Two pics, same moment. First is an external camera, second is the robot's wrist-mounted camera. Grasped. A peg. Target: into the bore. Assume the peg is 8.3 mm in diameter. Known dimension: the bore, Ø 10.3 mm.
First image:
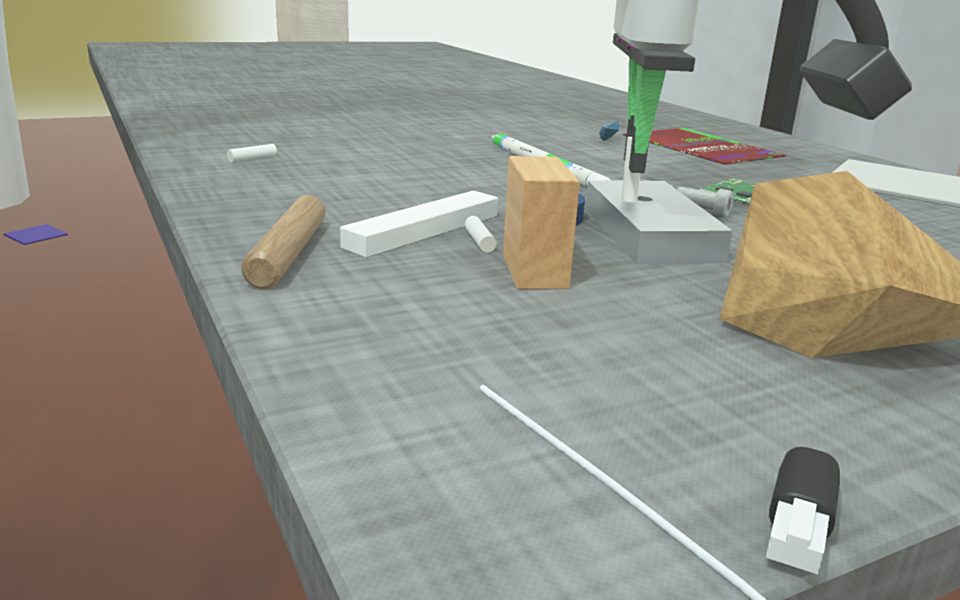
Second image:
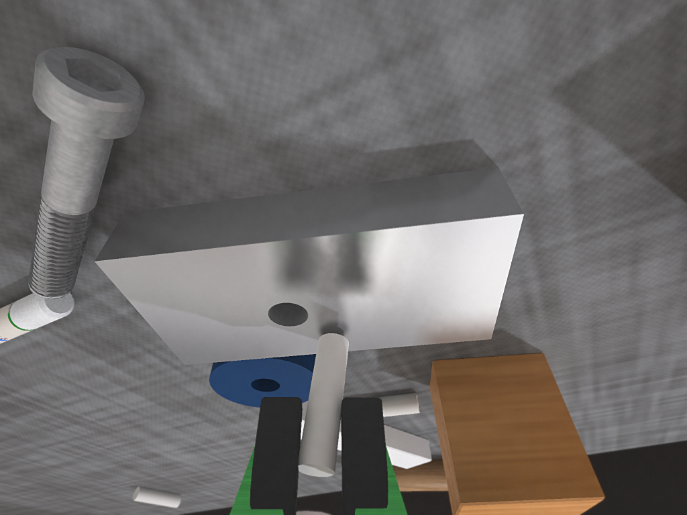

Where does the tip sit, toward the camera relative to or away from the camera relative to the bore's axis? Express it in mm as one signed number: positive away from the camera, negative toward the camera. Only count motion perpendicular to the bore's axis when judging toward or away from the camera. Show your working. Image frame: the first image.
The first image: tip at (629, 200), bore at (643, 198)
The second image: tip at (333, 341), bore at (288, 315)
Let g be the gap along the axis, d the offset away from the first image's camera, and s the offset to the right in the first image
s ≈ -7.1 mm
In the first image it looks -1.7 mm out along the axis: 0.97 g + 0.26 d = -1.7
In the second image it looks 13.0 mm across the axis (right is positive): -1.0 d + 0.07 s = 13.0
Solving: g = 1.9 mm, d = -13.5 mm
So: -13.5
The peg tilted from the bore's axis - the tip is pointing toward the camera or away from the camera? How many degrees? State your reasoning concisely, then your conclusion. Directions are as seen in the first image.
If it were straight, the peg would be seen about 75° from end-on
It's seen about 81° from end-on
Its rear end leans 81 - 75 = 6° away from the camera, so its tip points toward the camera
So: toward, 6°
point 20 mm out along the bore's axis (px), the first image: (648, 161)
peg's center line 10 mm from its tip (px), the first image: (631, 181)
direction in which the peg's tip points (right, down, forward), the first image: [-0.05, 0.96, 0.28]
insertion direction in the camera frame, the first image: [-0.05, 0.92, 0.40]
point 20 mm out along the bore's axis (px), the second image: (280, 389)
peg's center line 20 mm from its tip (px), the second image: (323, 415)
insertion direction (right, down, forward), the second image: [-0.02, -0.72, 0.70]
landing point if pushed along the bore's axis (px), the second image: (333, 335)
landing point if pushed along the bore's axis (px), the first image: (628, 204)
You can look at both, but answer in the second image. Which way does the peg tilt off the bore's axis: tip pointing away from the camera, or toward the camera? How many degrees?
0°
